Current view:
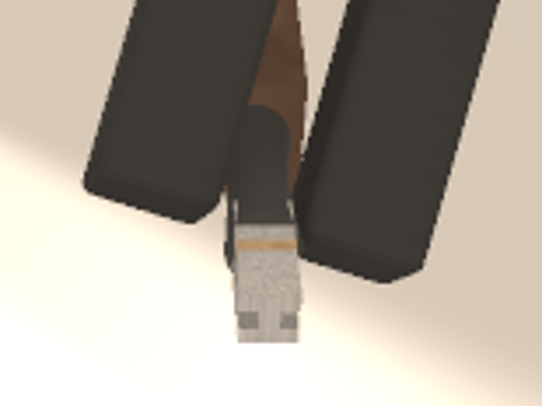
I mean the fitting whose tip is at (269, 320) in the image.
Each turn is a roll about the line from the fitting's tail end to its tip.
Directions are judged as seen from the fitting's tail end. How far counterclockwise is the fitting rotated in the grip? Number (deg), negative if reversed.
-15

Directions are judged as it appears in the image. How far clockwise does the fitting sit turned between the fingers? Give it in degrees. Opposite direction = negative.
-15

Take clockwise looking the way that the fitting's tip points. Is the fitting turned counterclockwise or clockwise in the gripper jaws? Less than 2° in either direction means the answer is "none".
Clockwise
